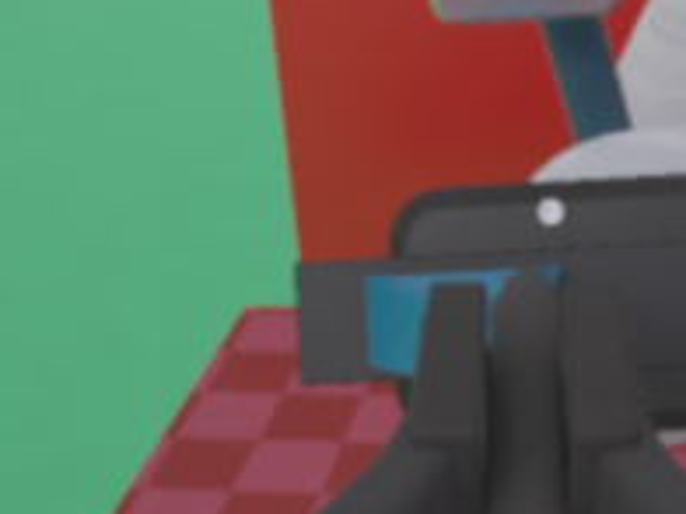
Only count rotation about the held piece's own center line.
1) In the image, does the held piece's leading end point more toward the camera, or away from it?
Away

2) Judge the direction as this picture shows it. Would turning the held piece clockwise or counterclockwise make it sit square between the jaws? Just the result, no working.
Clockwise

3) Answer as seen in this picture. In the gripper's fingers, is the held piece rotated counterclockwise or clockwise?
Counterclockwise

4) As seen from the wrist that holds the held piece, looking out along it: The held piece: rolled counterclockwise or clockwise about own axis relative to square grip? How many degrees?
25° counterclockwise
